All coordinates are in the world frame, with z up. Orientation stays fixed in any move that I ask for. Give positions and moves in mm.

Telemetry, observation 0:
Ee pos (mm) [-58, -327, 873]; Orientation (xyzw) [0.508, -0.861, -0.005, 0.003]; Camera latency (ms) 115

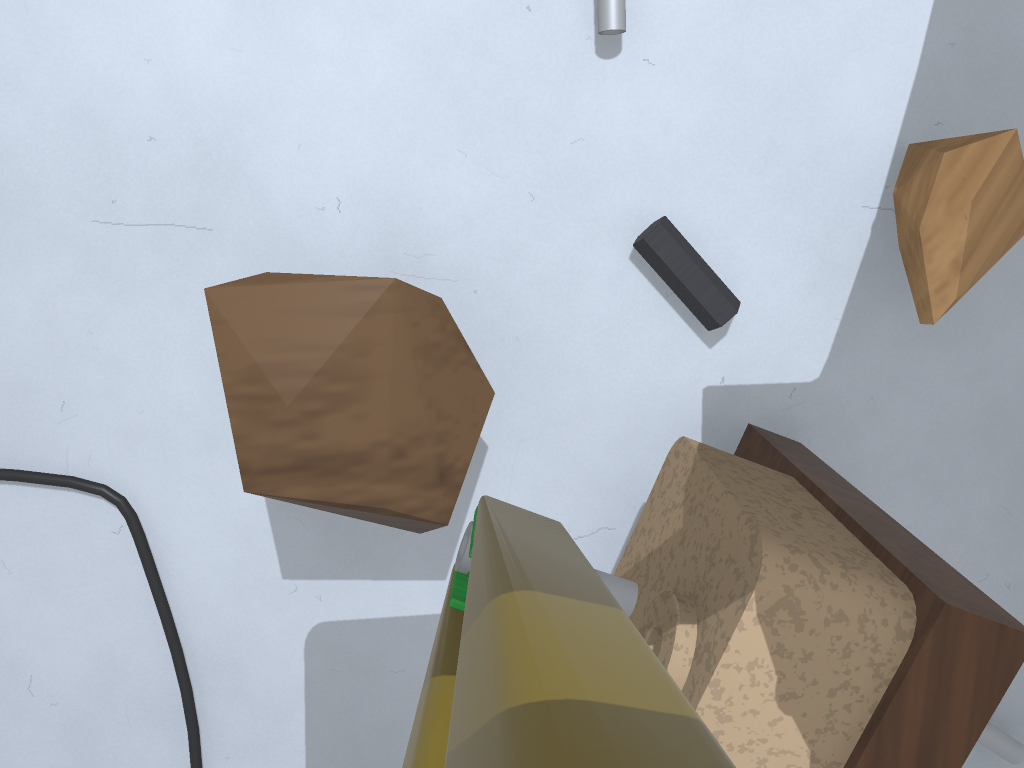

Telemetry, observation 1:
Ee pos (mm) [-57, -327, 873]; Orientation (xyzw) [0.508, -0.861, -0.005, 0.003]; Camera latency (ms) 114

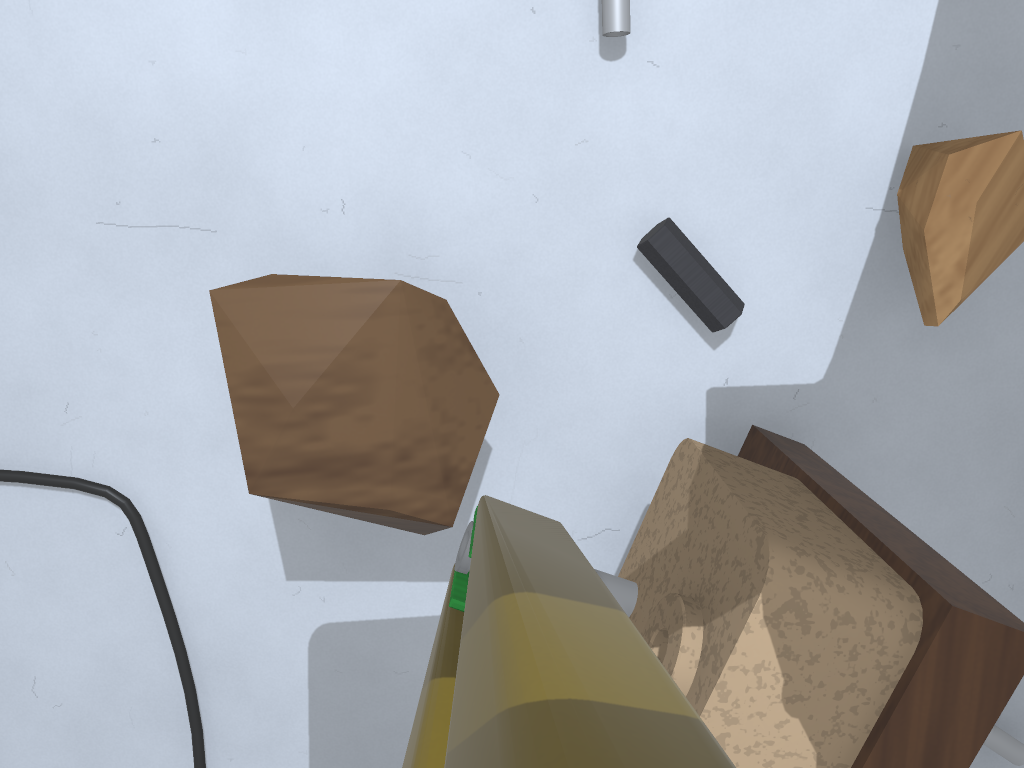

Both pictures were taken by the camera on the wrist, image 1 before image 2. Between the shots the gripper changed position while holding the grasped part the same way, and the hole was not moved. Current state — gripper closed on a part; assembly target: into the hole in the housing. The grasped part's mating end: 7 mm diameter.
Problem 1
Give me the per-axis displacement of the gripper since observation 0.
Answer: [1, 0, 0]
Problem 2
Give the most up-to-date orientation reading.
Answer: [0.508, -0.861, -0.005, 0.003]
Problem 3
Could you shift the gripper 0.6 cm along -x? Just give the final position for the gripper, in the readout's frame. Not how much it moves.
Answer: [-63, -327, 873]
